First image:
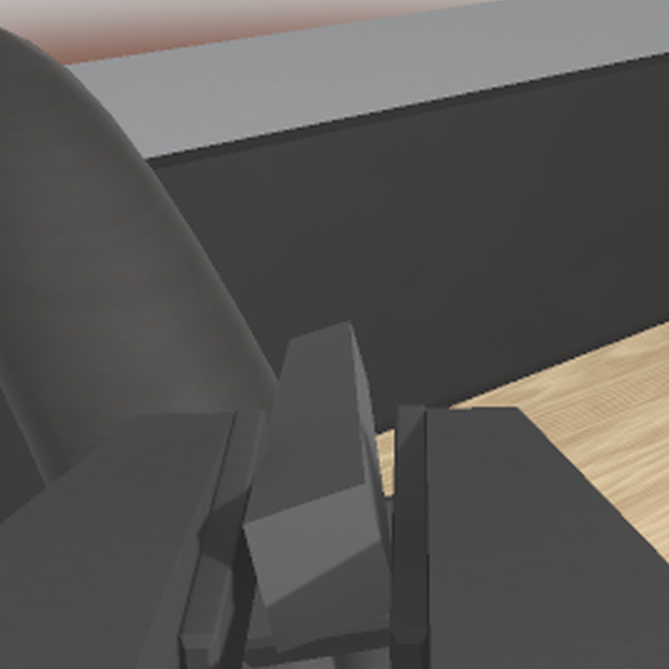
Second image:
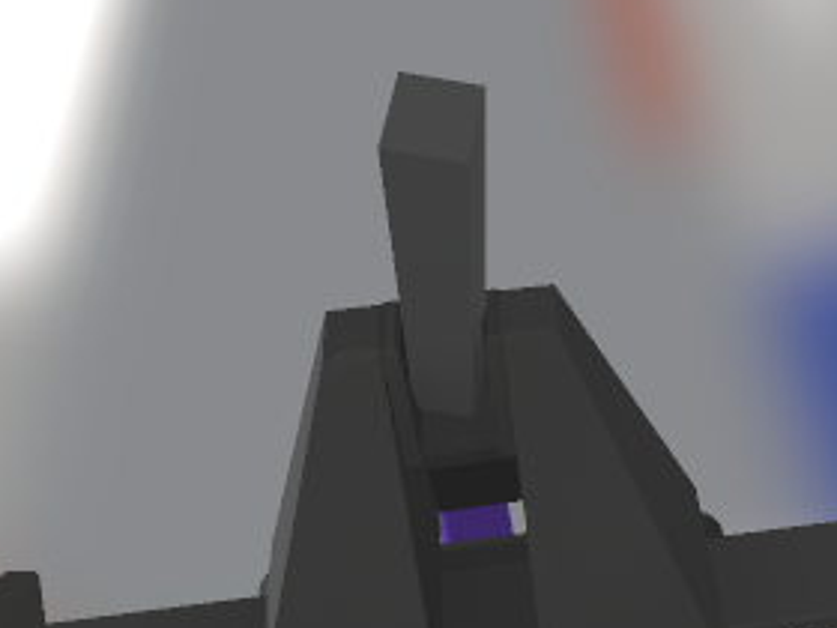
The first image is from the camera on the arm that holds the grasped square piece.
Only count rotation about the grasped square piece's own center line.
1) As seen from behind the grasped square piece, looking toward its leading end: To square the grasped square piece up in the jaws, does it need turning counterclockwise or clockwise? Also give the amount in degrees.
clockwise, 15.7 degrees
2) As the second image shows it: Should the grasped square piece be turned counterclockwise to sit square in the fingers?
yes
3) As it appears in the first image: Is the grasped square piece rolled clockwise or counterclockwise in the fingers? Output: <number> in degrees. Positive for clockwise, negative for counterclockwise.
-15.7
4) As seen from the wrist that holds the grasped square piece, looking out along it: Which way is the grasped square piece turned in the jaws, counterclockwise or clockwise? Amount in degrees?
counterclockwise, 15.7 degrees
